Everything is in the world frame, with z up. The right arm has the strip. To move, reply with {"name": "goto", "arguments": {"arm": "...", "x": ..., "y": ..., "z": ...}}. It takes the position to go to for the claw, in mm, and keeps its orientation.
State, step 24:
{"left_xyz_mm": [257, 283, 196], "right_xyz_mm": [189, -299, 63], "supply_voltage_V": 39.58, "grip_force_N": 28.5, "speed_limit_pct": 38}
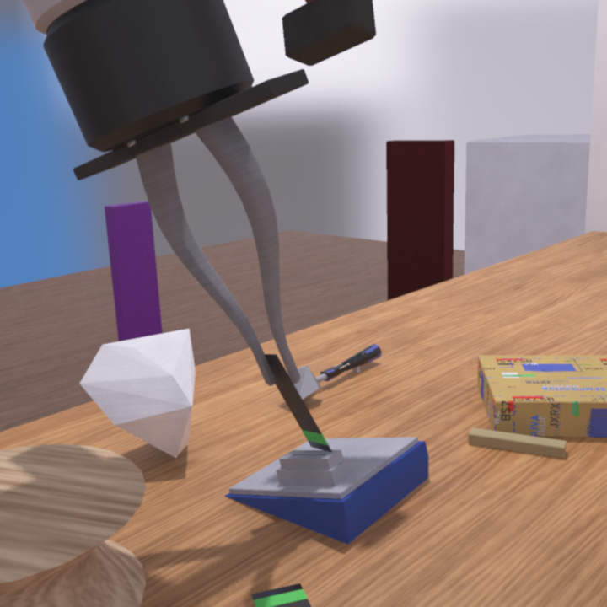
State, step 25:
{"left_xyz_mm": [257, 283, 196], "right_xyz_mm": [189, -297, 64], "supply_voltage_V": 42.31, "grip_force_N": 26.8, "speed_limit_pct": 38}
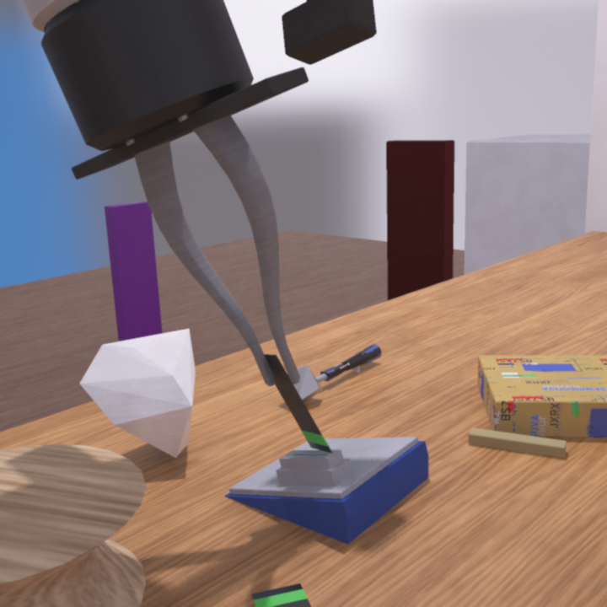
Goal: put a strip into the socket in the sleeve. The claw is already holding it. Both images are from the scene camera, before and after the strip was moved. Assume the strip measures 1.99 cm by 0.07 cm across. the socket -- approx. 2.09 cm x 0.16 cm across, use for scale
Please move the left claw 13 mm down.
{"name": "goto", "arguments": {"arm": "left", "x": 257, "y": 283, "z": 183}}
